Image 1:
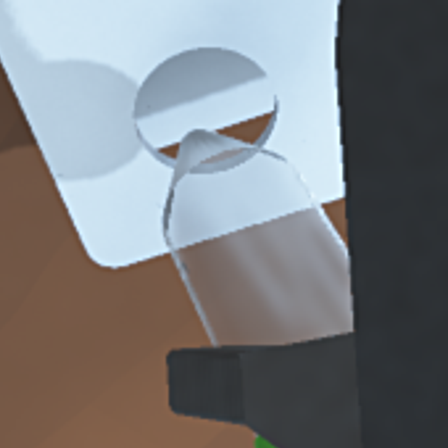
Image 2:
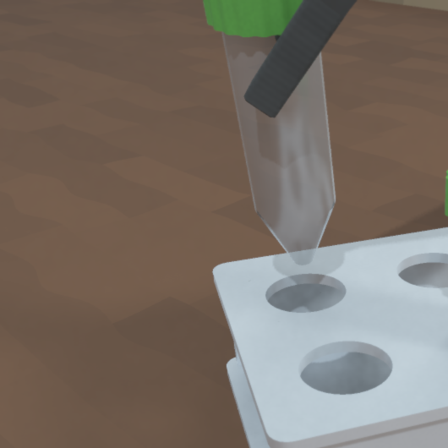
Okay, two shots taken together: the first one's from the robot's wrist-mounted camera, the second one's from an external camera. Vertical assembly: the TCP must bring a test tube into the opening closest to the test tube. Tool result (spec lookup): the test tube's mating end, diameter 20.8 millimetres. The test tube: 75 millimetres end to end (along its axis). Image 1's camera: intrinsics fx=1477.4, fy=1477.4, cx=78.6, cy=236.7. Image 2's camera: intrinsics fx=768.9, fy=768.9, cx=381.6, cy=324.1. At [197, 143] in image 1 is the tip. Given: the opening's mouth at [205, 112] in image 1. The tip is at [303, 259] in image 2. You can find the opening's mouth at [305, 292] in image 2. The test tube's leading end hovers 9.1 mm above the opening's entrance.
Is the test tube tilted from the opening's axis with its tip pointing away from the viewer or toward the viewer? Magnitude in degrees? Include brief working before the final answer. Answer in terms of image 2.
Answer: If it were straight, the test tube would be seen about 64° from end-on
It's seen about 53° from end-on
Its rear end leans 64 - 53 = 11° toward the viewer, so its tip points away from the viewer
=> Away, 11 degrees
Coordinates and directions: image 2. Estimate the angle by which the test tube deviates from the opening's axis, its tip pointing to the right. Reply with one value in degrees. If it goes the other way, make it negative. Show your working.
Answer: Tip at [303, 259]
50 mm back along its center line: [278, 85]
If it were straight, that would be at [288, 70]
The difference has a component of 11.3 px to the left
At about 4.32 px/mm, that's 11.3 / 4.32 = 2.6 mm
Its rear end leans asin(2.6 / 50) = 3° that way, so its tip points to the right
=> 3
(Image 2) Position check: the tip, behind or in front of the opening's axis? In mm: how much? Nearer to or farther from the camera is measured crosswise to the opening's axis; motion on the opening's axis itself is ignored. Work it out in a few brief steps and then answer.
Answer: Image 2: tip at [303, 259], opening at [305, 292]
Image 1: tip at [197, 143], opening at [205, 112]
Let g be the gap along the axis, d the offset away from image 2's camera, and s the offset to the right in image 2
s ≈ 0.0 mm
In image 2 it looks 9.0 mm out along the axis: 0.88 g + 0.48 d = 9.0
In image 1 it looks -2.0 mm across the axis (right is positive): -1.0 d + 0.05 s = -2.0
Solving: g = 9.1 mm, d = 2.0 mm
=> Behind, 2.0 mm
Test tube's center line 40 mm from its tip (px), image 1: [284, 303]
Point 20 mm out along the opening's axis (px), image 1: [217, 180]
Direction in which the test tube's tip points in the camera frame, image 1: [-0.21, -0.56, 0.80]
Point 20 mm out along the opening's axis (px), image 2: [300, 225]
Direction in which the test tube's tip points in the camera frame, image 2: [0.04, 0.73, 0.68]
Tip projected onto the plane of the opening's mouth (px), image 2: [305, 288]
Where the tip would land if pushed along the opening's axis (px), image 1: [192, 114]
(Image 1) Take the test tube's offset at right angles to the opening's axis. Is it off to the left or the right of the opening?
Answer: left
